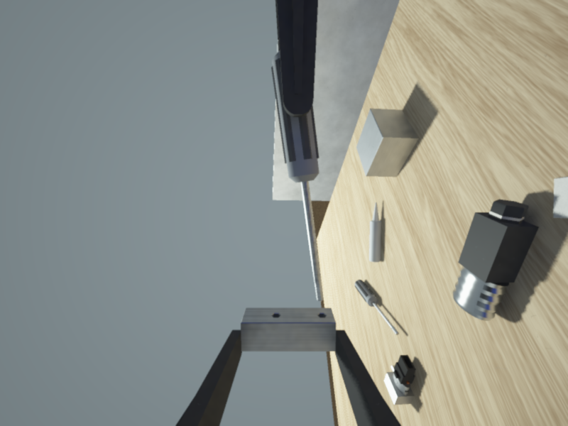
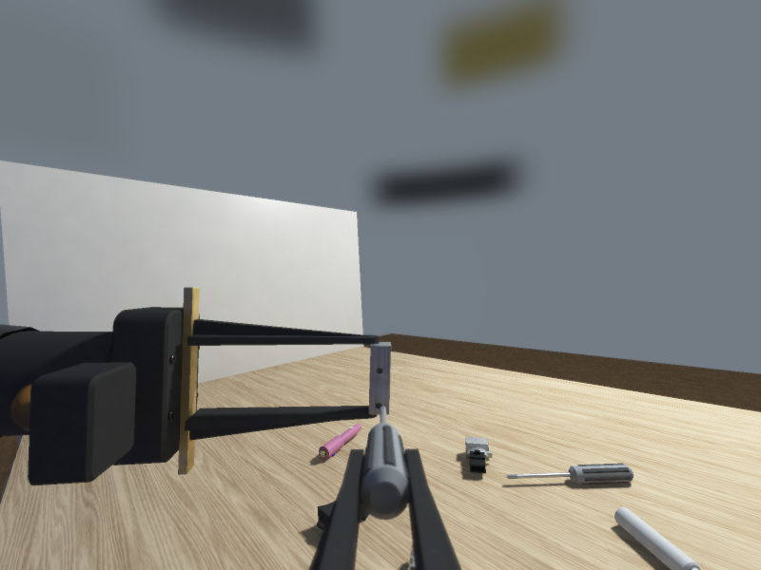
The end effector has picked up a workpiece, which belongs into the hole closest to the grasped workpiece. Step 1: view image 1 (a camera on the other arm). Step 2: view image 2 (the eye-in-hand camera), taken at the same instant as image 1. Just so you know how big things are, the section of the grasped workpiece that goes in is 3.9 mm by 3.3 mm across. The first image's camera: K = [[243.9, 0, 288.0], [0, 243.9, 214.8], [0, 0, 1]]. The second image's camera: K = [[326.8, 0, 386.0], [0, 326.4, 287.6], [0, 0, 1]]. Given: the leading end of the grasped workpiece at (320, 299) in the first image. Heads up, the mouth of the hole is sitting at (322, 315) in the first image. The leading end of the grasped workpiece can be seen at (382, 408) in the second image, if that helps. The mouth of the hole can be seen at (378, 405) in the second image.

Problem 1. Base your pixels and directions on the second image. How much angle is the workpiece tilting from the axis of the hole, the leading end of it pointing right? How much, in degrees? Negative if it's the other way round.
0

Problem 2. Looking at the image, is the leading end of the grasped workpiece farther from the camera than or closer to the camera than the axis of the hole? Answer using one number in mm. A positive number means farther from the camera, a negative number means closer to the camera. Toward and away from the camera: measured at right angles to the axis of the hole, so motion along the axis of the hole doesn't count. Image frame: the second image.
-0.6

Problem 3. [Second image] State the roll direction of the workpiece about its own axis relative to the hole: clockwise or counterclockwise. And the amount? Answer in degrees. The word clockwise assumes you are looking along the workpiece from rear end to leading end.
Can't tell exactly from this view: somewhere between 37 deg clockwise and 5 deg counterclockwise. A closer look or another angle would help.

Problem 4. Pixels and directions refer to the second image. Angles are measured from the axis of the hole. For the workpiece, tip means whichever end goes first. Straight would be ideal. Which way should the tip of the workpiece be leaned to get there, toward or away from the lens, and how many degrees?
Toward the lens, 8°

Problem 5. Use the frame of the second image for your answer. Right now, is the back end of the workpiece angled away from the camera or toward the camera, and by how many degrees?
Toward the camera, 8 degrees
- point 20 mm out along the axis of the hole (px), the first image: (322, 279)
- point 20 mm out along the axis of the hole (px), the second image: (378, 417)
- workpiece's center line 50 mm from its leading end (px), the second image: (383, 429)
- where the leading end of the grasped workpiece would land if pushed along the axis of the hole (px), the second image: (382, 404)
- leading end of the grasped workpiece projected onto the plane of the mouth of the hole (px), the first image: (320, 312)
